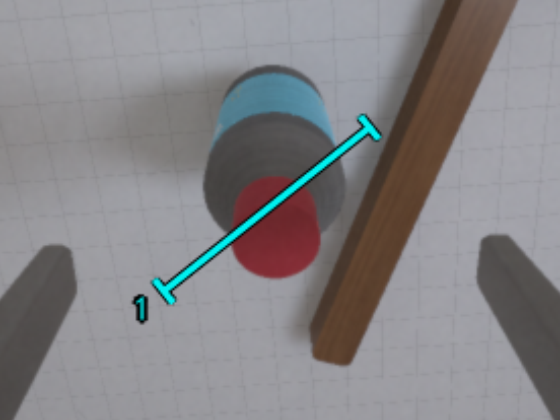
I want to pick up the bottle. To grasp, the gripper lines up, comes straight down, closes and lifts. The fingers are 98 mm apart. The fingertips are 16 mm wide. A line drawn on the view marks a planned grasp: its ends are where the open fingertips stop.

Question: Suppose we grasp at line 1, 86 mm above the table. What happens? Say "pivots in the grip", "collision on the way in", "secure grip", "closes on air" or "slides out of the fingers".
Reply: secure grip
